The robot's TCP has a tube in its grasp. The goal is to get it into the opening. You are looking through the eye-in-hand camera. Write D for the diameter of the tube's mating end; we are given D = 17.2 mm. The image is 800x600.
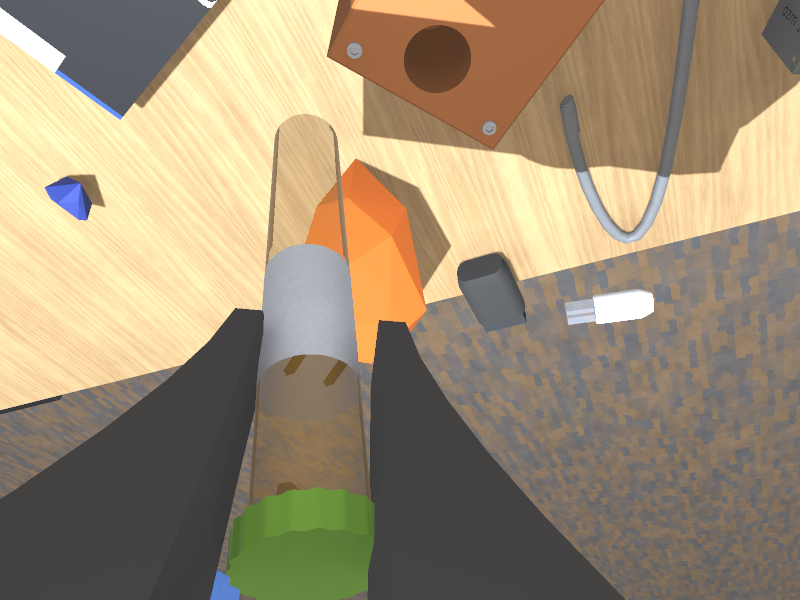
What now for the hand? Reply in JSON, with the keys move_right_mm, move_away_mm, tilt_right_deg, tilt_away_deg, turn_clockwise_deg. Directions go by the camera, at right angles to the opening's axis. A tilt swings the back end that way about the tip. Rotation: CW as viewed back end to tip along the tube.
{"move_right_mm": 34.0, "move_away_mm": -22.2, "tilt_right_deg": -6, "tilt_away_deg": 0, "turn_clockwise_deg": 0}

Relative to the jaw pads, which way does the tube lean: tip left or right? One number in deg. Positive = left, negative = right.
6.1
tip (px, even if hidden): [306, 142]
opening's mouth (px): [437, 60]
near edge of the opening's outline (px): [441, 25]
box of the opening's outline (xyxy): [404, 25, 471, 92]
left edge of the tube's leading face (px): [277, 141]
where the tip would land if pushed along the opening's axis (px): [309, 129]
